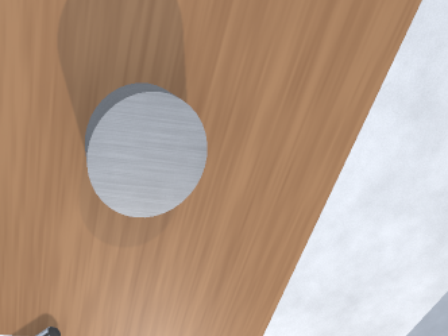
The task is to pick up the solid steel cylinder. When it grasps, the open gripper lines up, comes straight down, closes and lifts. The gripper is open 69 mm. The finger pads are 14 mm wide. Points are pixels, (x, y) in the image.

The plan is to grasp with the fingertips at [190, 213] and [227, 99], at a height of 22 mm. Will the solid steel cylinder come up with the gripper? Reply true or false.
false
